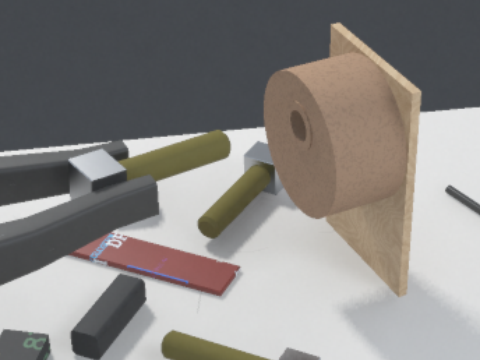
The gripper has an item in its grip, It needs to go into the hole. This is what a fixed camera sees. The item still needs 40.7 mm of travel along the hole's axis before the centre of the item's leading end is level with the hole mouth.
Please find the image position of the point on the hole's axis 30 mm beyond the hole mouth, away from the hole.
(244, 140)
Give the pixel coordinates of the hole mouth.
(298, 126)
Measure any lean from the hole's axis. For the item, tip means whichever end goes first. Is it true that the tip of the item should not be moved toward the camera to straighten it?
No
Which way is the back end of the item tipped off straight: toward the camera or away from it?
The back end is tipped toward the camera.
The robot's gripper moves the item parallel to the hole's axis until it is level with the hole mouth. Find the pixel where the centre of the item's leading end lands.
(298, 123)
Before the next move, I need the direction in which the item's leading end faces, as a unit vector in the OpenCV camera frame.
[0.78, -0.32, 0.54]
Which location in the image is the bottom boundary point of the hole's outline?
(302, 142)
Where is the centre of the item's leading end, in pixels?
(224, 142)
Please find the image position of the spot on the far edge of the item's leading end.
(219, 144)
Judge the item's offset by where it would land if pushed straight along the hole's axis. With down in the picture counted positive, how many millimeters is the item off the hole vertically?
-1.6 mm
